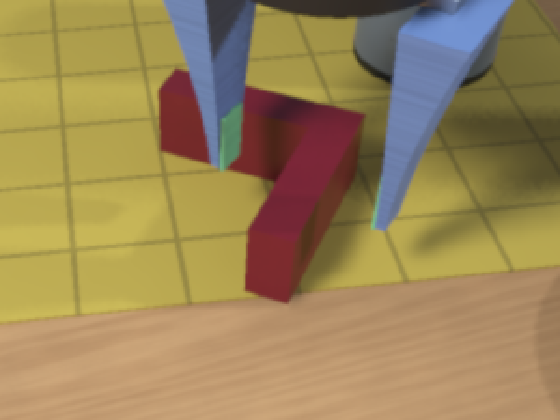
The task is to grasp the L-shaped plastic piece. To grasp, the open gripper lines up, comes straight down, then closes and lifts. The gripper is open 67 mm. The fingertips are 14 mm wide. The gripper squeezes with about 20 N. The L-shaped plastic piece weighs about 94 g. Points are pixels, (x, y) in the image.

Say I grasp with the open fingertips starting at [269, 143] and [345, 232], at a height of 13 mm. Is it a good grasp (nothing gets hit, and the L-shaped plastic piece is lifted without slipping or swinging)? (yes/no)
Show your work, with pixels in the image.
Way in: a finger hits the L-shaped plastic piece at [257, 107].
Answer: no
